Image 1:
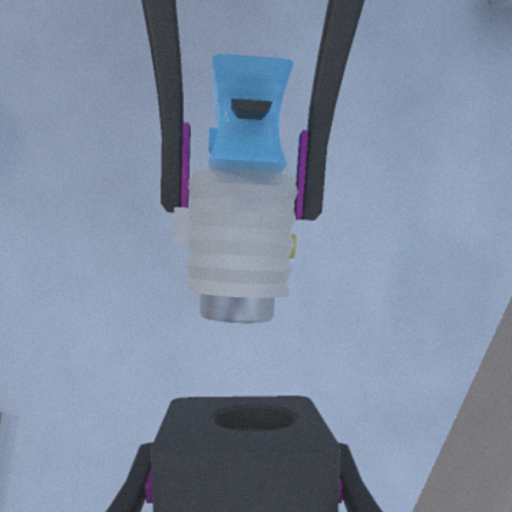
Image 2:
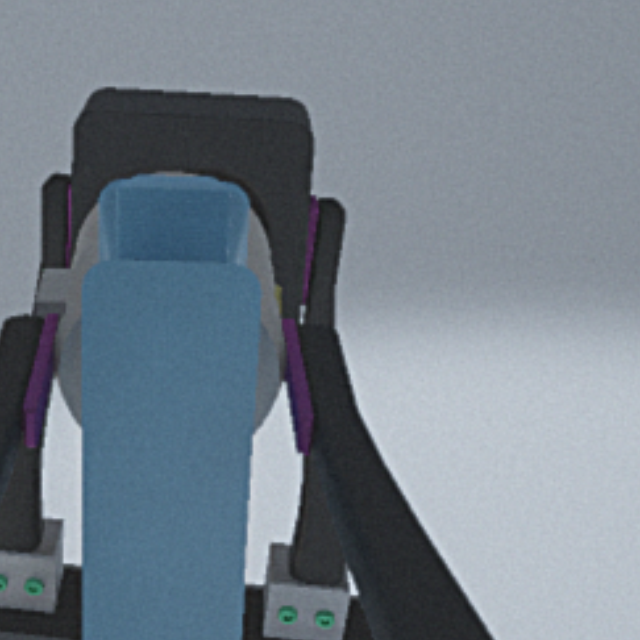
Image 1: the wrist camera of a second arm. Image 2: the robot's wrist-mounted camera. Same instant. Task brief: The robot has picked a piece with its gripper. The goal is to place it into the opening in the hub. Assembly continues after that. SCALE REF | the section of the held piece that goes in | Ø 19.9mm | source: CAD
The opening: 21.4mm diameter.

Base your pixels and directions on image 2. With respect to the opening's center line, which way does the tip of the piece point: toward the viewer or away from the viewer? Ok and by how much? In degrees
Toward, 2.3°

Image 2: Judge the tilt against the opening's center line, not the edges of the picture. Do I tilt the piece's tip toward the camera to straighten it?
No.

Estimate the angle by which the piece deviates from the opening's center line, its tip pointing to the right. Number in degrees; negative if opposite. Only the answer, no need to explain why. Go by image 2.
-3.4

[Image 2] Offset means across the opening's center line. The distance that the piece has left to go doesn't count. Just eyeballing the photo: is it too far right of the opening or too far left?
It's too far left.

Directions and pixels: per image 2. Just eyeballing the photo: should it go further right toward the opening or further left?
It should go further right.

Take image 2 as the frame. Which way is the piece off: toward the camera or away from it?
Toward the camera, 7.5 mm.

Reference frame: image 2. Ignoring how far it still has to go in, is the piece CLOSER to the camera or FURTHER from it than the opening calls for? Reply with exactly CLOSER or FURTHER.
CLOSER
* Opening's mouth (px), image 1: [254, 416]
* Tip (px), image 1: [236, 317]
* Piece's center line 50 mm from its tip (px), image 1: [246, 119]
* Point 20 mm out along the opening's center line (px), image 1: [254, 340]
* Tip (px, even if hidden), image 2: [172, 242]
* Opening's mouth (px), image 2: [205, 229]
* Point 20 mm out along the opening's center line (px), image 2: [201, 277]
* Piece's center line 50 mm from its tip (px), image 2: [167, 448]
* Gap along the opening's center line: 25.3 mm
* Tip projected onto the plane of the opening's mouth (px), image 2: [182, 185]
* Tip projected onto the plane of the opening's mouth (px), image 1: [237, 407]

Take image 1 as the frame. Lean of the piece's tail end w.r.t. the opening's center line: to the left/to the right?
Right

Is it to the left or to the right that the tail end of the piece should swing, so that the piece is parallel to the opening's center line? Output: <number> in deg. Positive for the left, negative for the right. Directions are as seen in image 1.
+3.3

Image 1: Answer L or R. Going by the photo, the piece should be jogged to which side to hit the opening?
R

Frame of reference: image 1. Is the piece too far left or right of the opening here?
left
